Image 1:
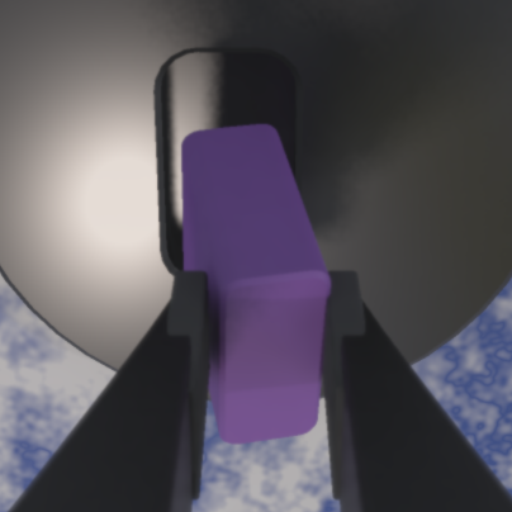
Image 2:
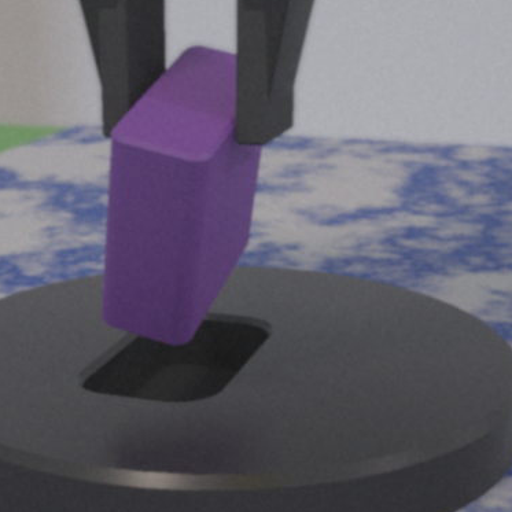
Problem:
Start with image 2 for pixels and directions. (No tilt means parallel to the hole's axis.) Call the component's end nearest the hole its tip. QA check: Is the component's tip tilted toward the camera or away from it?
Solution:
The tip is tilted 20° away from the camera.
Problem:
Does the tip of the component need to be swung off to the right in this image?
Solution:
Yes.
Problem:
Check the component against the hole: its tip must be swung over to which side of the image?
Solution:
Right
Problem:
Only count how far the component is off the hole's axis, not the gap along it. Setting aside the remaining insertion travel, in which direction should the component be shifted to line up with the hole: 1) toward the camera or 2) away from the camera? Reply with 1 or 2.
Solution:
2
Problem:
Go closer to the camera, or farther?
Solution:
Farther.
